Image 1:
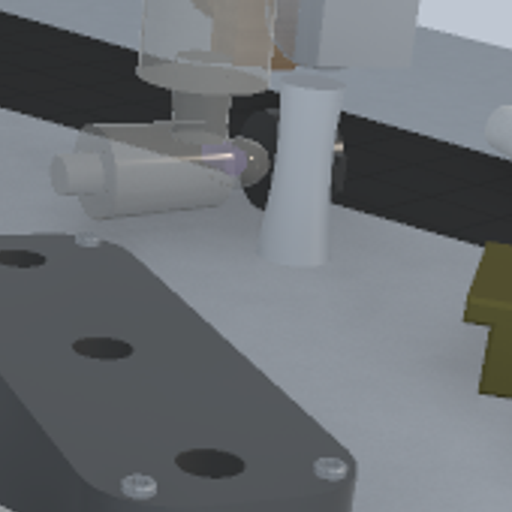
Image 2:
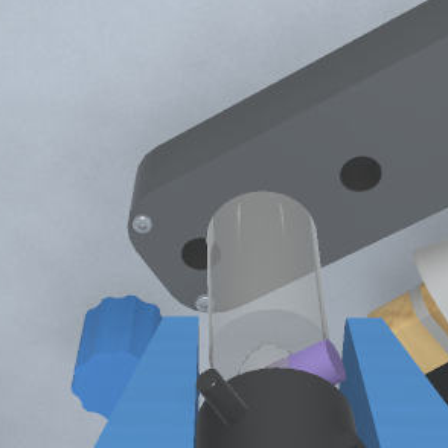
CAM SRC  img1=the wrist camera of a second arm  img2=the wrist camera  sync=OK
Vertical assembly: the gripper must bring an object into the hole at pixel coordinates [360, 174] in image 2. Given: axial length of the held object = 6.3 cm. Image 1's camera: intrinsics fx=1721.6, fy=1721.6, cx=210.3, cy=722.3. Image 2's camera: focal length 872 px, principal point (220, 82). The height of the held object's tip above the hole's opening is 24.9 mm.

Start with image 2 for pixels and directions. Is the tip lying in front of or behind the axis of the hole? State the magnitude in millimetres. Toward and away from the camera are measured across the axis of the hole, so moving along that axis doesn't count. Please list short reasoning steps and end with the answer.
Image 2: tip at (259, 210), hole at (360, 174)
Image 1: tip at (198, 137), hole at (102, 348)
Let g be the gap along the axis, d the offset away from image 2's camera, and s the offset to the right in image 2
s ≈ -20.4 mm
In image 2 it looks 1.8 mm out along the axis: 0.55 g + 0.83 d + 0.08 s = 1.8
In image 1 it looks 30.5 mm out along the axis: 0.94 g - 0.35 s = 30.5
Solving: g = 24.9 mm, d = -12.3 mm
So: In front, 12.3 mm
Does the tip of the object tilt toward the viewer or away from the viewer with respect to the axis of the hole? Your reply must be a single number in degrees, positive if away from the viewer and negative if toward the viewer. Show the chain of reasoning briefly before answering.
Tip at (259, 210)
50 mm back along its center line: (275, 433)
If it were straight, that would be at (275, 433)
The difference has a component of 0.0 px toward the viewer
At about 5.68 px/mm, that's 0.0 / 5.68 = 0.0 mm
Its back end leans asin(0.0 / 50) = 0° that way
So: 0
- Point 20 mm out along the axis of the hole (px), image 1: (110, 206)
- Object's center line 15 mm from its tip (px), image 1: (207, 27)
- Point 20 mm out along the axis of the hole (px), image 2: (376, 230)
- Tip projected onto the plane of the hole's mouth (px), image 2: (254, 141)
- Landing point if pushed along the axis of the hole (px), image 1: (184, 305)
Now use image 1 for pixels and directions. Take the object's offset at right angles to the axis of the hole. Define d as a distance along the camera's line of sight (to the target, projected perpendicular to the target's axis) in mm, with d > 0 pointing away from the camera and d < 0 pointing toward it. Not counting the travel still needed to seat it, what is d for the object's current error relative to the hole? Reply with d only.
20.8
